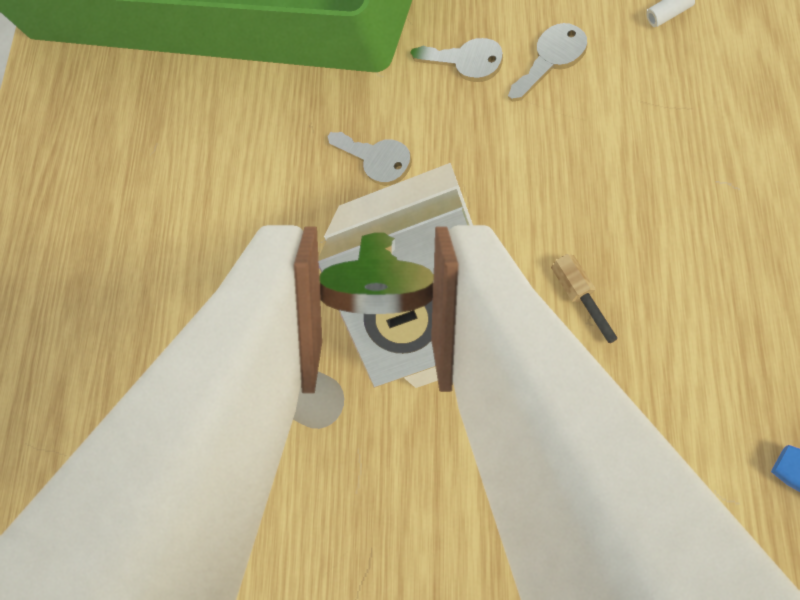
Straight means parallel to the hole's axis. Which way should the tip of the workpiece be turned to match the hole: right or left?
Right
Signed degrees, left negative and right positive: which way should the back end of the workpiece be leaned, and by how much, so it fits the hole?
-2°
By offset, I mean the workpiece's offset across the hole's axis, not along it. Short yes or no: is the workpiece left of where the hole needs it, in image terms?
Yes
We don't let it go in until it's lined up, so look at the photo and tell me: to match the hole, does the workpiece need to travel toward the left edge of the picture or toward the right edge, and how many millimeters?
Toward the right edge, 7.5 mm
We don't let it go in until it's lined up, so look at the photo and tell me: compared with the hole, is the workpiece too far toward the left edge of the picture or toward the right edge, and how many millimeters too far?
Toward the left edge, 7.5 mm
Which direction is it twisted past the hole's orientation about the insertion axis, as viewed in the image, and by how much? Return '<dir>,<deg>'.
clockwise,22
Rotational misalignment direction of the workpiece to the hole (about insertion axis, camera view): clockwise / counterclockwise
clockwise
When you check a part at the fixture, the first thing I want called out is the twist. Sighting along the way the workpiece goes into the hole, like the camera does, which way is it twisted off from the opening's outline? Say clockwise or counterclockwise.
clockwise
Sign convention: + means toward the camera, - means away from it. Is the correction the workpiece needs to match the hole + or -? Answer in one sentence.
The correction is -.
